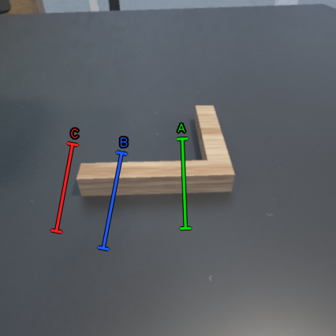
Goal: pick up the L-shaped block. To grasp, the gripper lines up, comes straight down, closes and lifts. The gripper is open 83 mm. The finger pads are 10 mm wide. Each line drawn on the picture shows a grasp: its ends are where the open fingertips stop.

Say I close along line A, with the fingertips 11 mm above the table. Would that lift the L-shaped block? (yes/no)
yes
